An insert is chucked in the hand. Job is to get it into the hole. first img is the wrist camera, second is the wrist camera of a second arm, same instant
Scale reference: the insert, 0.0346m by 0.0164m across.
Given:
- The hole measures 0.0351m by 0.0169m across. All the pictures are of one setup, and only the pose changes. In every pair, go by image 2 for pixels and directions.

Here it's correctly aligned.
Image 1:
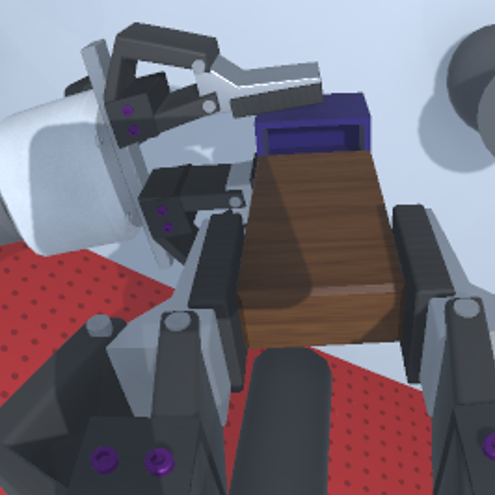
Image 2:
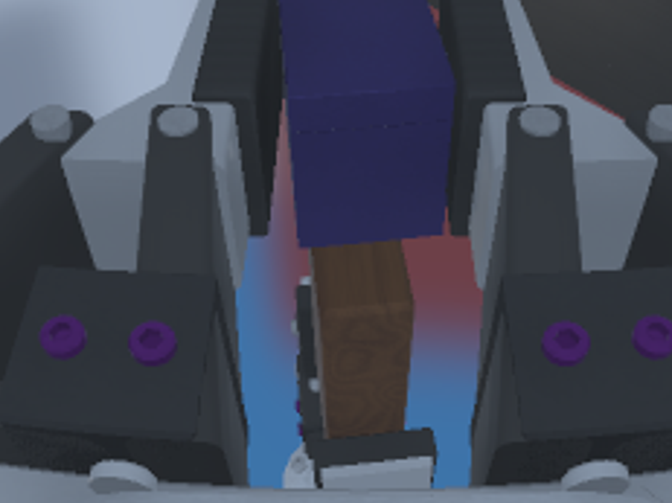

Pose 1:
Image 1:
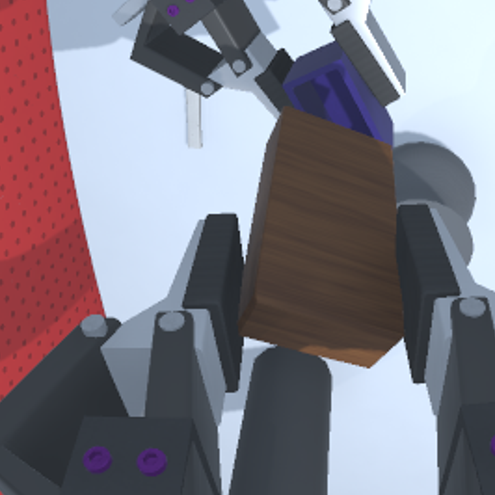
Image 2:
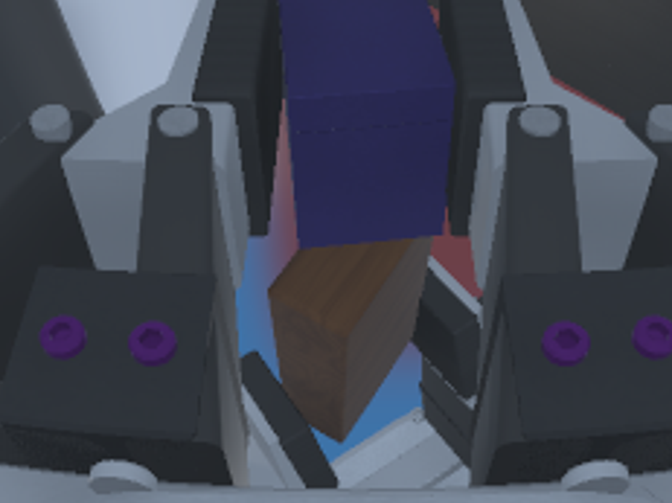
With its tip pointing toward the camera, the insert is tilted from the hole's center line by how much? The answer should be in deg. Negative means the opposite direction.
11
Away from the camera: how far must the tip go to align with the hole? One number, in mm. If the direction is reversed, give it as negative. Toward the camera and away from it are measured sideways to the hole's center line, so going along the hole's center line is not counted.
2.4
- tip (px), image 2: (358, 238)
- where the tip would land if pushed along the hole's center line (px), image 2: (358, 161)

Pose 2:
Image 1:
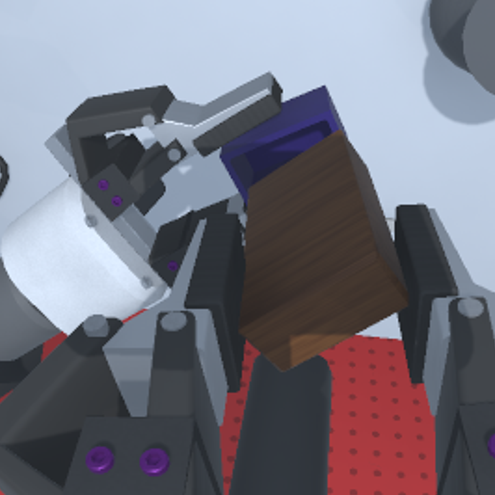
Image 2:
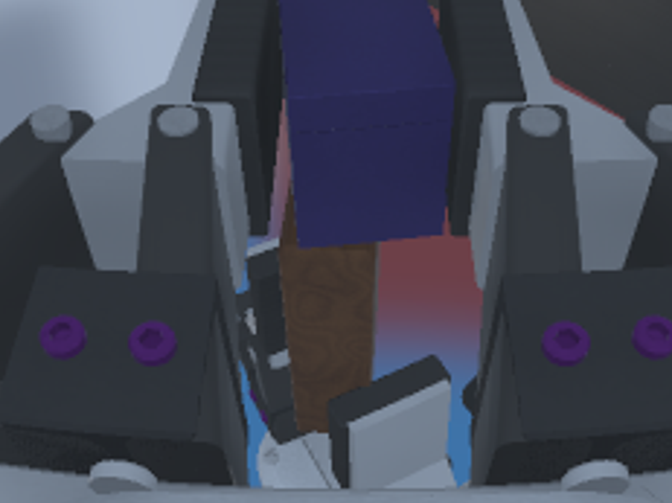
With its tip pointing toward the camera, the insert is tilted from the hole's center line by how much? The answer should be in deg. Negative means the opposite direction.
2
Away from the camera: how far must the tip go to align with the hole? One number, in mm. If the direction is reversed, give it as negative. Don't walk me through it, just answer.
-5.5
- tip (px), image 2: (335, 178)
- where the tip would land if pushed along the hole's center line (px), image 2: (333, 129)

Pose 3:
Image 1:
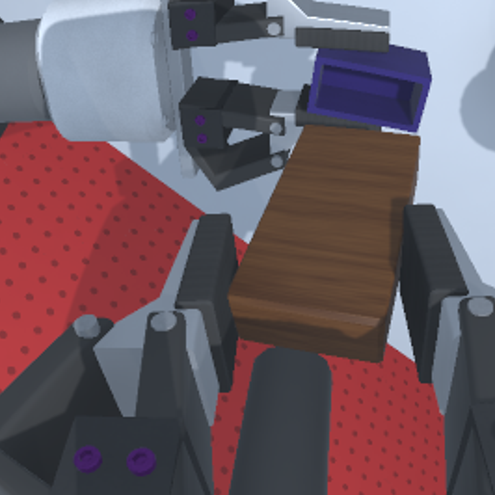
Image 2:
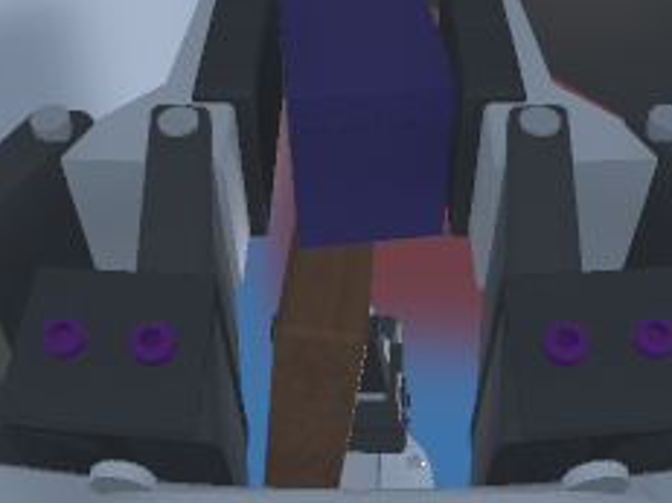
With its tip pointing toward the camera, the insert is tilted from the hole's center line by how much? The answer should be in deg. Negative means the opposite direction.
-8
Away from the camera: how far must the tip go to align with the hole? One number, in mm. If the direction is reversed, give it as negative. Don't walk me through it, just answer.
0.4
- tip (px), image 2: (329, 267)
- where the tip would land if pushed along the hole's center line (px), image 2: (324, 153)

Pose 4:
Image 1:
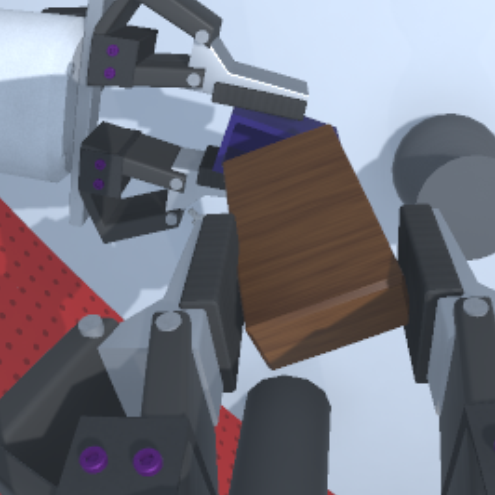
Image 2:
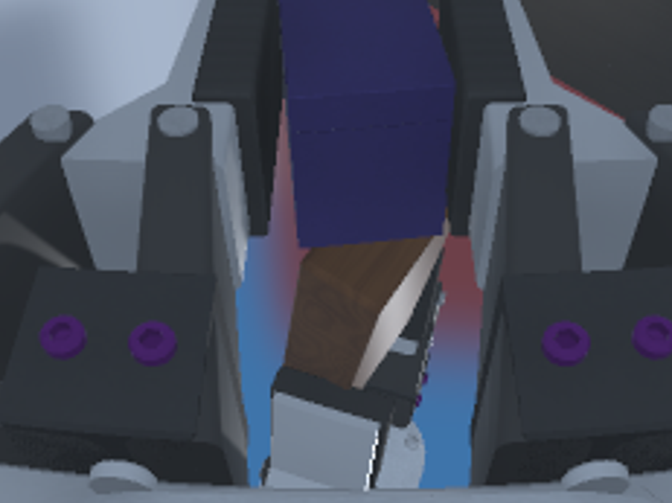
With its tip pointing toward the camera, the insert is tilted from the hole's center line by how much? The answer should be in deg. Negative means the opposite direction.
11
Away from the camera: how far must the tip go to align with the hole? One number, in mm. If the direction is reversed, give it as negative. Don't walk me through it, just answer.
-1.0
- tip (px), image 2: (391, 217)
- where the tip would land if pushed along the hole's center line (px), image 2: (393, 148)
